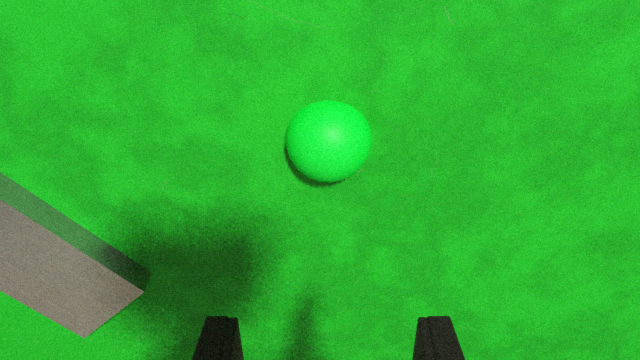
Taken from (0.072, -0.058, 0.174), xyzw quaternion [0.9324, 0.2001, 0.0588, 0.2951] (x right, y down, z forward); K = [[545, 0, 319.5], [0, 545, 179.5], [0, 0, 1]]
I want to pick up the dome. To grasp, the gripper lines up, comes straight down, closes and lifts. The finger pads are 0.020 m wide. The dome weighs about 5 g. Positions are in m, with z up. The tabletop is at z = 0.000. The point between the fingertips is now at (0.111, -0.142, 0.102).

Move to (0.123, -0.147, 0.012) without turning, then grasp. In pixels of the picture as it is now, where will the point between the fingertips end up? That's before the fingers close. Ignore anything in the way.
(351, 153)

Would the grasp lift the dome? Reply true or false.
false
